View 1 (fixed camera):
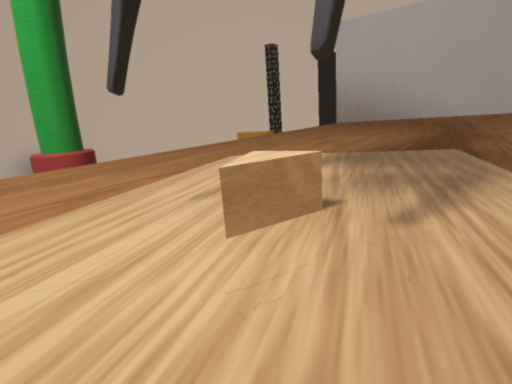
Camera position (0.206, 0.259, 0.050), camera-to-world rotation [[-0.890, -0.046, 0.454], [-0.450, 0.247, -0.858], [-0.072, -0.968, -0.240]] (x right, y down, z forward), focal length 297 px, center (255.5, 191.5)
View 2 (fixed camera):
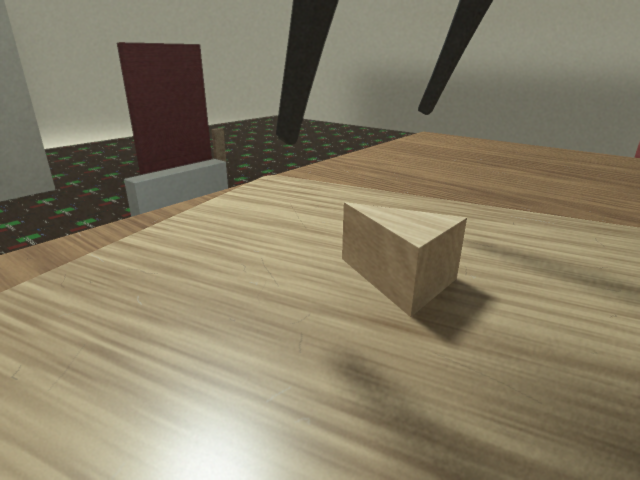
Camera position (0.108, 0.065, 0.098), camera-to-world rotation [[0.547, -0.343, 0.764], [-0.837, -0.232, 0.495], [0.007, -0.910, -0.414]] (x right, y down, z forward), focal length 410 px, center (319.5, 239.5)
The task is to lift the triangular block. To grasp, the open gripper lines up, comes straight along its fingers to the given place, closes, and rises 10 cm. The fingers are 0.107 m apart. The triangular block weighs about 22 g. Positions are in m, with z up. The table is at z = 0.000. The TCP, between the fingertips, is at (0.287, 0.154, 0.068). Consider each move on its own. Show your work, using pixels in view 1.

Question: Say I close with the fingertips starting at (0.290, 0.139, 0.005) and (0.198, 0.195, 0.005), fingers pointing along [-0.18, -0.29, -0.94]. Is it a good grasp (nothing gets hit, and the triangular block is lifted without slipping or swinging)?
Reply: Open fingertips: (221, 211) and (441, 325)
Their height above the table: 0.005 m
Way in: clear.
The fingers overlap it by 0.028 m from their tips.
They only catch its edge, so the first finger pushes it aside.
Answer: No

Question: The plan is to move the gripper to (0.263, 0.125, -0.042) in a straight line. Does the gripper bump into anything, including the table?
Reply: Path of the gripper's tip: (192, 78) to (284, 289)
Height above the table: 0.068 m to -0.042 m
After 0.071 m, a finger hits the table at (180, 209).
Answer: Yes
